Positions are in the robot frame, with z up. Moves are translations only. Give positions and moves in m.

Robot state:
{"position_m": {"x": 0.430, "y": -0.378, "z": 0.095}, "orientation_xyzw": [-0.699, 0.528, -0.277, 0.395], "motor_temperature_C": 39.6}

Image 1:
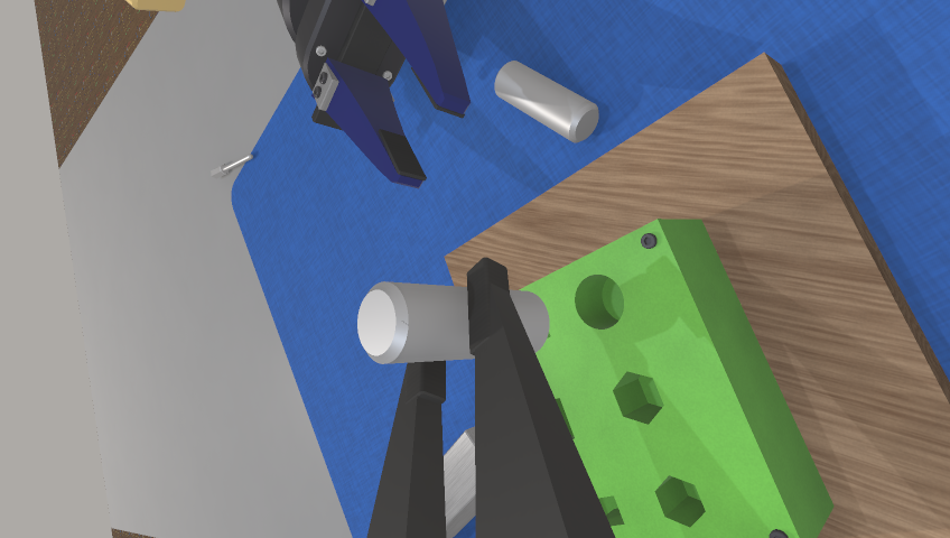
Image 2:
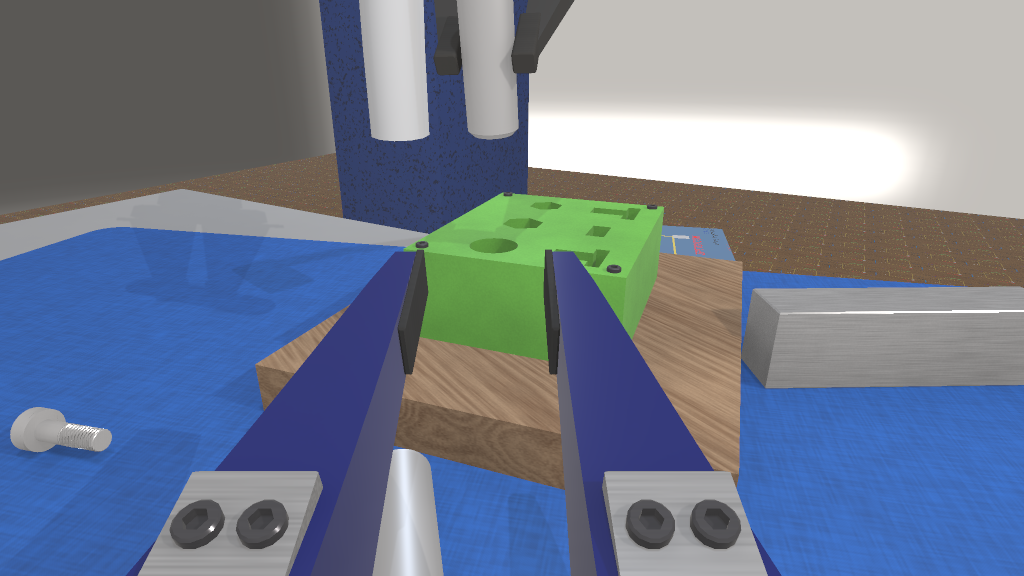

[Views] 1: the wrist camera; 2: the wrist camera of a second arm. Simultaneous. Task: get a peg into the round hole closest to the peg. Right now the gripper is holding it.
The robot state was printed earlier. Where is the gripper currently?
{"x": 0.430, "y": -0.378, "z": 0.095}

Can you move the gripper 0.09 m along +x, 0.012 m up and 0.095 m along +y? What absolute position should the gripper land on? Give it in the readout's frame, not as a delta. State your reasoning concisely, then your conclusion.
Now at {"x": 0.430, "y": -0.378, "z": 0.095}
Move by {"x": 0.090, "y": 0.095, "z": 0.012}
x: 0.430 + 0.090 = 0.520
y: -0.378 + 0.095 = -0.283
z: 0.095 + 0.012 = 0.107
Answer: {"x": 0.520, "y": -0.283, "z": 0.107}
